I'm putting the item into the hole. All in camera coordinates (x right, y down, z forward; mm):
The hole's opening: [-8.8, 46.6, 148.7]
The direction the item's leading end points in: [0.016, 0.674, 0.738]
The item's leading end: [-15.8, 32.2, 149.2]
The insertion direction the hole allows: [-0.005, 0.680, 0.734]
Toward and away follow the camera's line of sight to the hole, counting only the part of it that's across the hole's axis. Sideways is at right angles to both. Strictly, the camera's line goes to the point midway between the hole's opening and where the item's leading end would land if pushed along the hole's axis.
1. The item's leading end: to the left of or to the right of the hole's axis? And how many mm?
5.3 mm left
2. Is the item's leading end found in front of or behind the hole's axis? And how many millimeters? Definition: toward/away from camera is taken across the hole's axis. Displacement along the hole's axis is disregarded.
11.8 mm behind
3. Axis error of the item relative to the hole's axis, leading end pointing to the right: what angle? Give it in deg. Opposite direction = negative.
1
